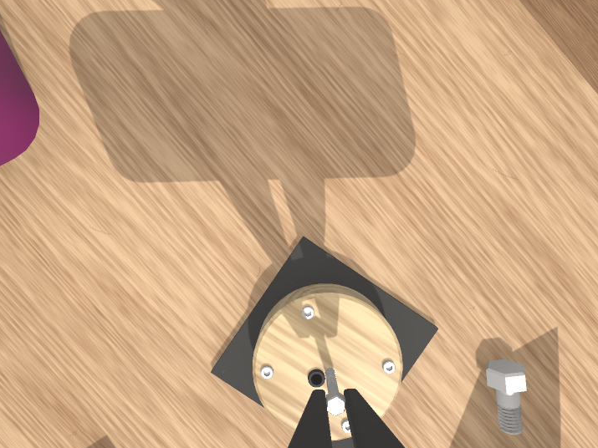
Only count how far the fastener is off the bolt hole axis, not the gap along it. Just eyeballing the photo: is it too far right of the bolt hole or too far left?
It's too far right.

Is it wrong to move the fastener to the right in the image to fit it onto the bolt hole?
Yes

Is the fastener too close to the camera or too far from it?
Too close

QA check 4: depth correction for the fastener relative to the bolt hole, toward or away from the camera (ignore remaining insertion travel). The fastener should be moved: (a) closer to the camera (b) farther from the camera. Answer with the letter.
b

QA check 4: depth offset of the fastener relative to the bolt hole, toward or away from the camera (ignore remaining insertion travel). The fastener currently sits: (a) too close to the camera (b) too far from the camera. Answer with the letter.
a
